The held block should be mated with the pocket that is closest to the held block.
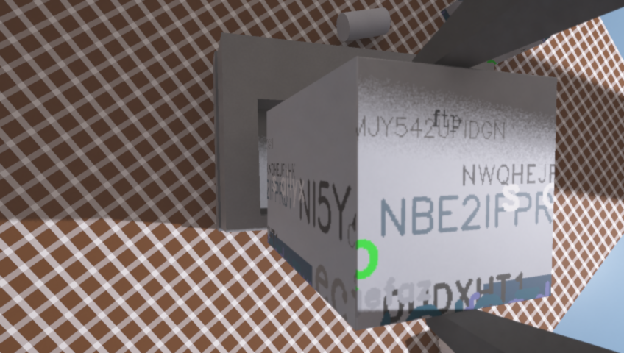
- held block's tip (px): (327, 176)
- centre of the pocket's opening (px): (314, 157)
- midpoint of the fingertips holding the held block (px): (428, 189)
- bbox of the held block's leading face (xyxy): [266, 111, 382, 242]
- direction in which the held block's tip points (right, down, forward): [-0.33, -0.04, 0.94]
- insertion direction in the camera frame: [-0.33, 0.06, 0.94]
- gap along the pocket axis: 23.4 mm
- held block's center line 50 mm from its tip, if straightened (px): (399, 164)
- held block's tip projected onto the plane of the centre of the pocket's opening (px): (308, 179)

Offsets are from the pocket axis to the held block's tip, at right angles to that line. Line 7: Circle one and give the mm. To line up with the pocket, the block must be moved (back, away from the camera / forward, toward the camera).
Back, away from the camera, 5.6 mm

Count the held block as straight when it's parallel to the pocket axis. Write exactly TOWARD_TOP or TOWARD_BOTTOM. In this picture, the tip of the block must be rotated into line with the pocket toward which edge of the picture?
TOWARD_BOTTOM

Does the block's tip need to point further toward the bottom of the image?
Yes
